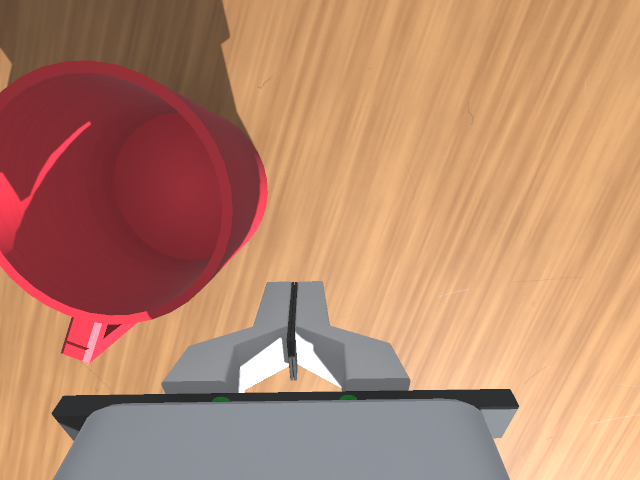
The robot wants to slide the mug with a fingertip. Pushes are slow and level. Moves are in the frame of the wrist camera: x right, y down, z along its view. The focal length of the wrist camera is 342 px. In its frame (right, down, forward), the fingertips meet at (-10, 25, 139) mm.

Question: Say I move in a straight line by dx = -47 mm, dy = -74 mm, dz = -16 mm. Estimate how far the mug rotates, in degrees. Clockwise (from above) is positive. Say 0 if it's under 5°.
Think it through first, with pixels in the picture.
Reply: The push goes from (296, 301) to (163, 105).
In the picture, it goes mostly up.
The center of mass is at (160, 204). Projected to the push's height, it's at (125, 211).
The push's line passes right of the center of mass.
Pushing up, right of the center of mass, turns it counterclockwise.
Answer: -57

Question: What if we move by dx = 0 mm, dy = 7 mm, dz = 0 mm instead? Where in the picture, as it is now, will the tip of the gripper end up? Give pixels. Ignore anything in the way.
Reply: (296, 318)

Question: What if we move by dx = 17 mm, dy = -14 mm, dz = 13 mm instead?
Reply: (335, 264)
